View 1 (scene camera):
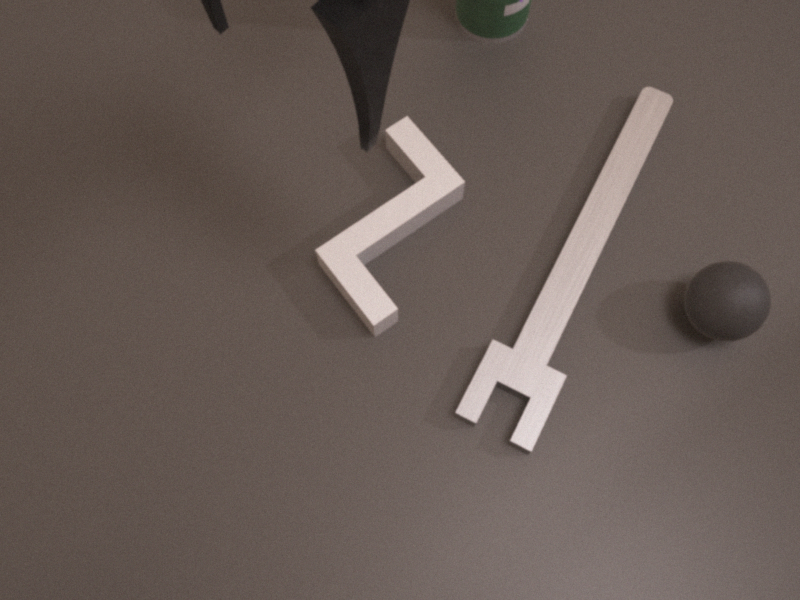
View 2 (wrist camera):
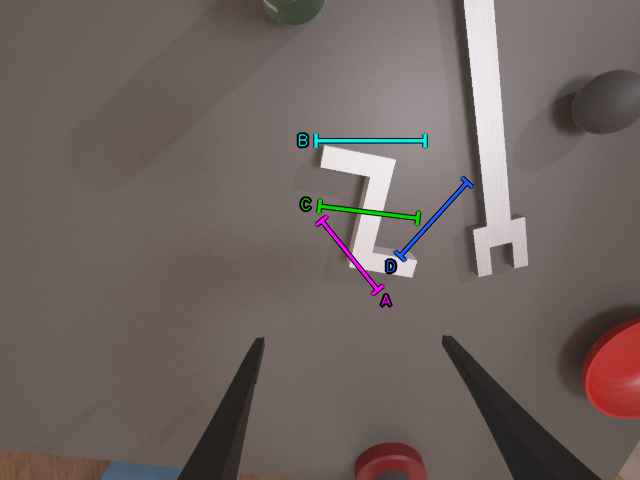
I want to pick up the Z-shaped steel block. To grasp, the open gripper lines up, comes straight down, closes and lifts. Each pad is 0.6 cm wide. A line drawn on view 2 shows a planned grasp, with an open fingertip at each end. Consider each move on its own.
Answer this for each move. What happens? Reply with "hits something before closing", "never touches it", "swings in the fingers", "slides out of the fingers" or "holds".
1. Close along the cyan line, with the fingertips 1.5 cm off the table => never touches it
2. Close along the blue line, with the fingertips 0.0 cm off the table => hits something before closing
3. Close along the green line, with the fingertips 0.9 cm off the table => holds
